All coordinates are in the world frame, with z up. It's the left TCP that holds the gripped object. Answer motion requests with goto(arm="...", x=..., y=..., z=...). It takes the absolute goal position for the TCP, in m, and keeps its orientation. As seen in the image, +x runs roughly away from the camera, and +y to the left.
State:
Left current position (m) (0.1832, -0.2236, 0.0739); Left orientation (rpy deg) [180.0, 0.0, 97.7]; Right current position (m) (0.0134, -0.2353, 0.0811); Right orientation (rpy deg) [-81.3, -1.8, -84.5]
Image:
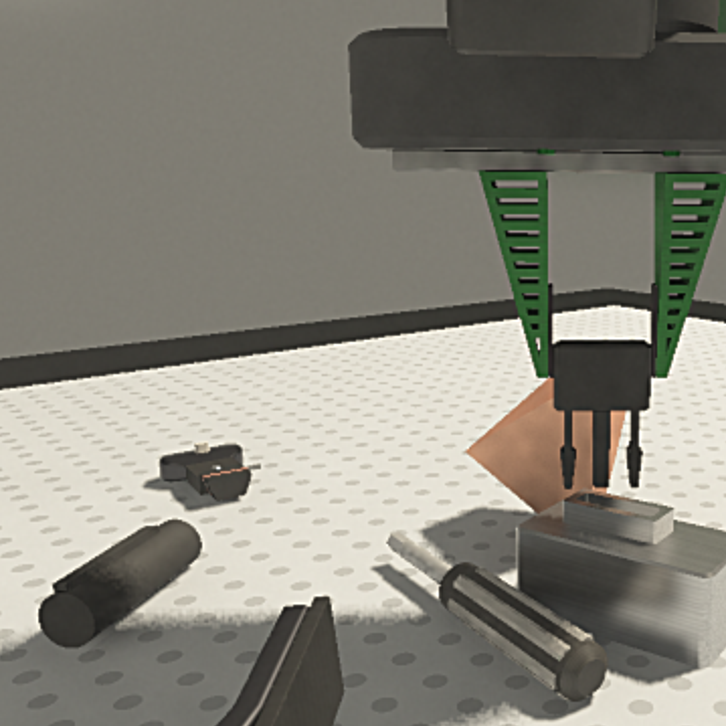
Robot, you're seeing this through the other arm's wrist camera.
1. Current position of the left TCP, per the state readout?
(0.1832, -0.2236, 0.0739)
